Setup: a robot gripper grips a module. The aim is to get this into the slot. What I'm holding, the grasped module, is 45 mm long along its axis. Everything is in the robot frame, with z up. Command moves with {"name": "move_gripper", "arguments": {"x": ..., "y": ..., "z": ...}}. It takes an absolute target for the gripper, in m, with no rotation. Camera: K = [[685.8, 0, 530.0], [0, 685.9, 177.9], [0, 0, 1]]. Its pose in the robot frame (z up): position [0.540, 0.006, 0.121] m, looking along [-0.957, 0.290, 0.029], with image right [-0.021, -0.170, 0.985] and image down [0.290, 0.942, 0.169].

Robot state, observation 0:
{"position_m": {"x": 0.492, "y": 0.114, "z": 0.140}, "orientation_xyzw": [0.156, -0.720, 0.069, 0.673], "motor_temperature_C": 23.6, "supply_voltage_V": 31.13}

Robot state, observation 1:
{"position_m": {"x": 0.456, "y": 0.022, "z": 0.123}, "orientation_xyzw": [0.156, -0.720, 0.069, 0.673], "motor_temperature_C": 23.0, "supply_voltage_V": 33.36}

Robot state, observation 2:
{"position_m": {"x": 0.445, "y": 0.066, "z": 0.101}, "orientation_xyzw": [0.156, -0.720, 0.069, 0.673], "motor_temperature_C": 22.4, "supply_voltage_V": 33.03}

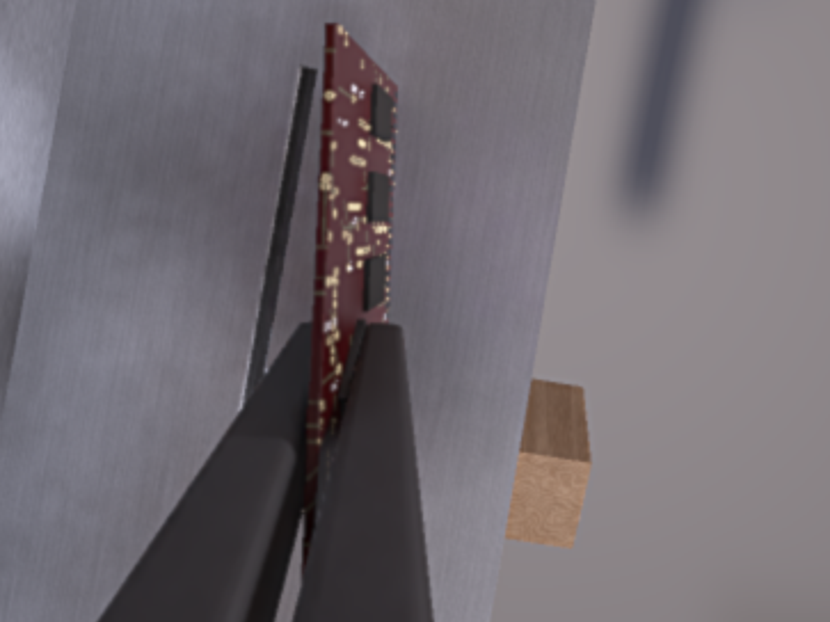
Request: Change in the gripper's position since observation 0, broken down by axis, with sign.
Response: {"x": -0.047, "y": -0.048, "z": -0.039}
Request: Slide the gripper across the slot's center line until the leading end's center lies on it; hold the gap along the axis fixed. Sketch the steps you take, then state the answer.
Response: Now at {"x": 0.445, "y": 0.066, "z": 0.101}
Move by {"x": 0.000, "y": 0.000, "z": -0.026}
x: 0.445 + 0.000 = 0.445
y: 0.066 + 0.000 = 0.066
z: 0.101 - 0.026 = 0.075
=> {"name": "move_gripper", "arguments": {"x": 0.445, "y": 0.066, "z": 0.075}}
